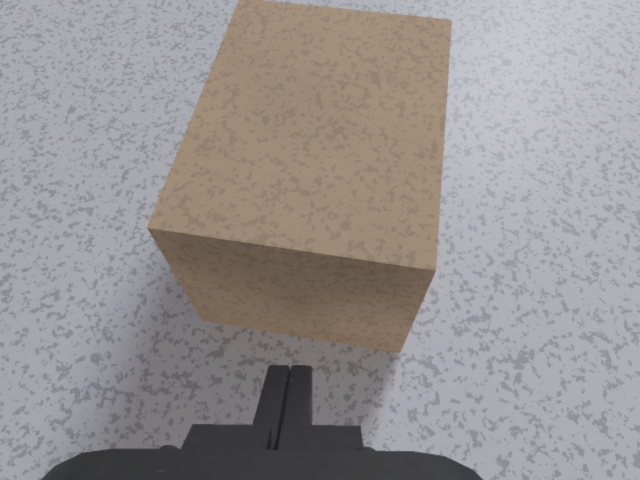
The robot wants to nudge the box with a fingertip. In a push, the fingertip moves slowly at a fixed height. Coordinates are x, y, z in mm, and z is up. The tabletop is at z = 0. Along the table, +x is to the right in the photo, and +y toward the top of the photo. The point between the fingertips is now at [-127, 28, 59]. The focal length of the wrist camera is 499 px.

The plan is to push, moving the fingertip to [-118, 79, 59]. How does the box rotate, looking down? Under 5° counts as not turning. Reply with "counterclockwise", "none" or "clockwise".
none

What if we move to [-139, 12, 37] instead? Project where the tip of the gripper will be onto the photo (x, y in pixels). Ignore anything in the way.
[255, 461]

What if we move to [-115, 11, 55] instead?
[330, 458]

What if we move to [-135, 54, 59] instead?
[267, 308]

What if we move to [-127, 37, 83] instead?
[286, 337]
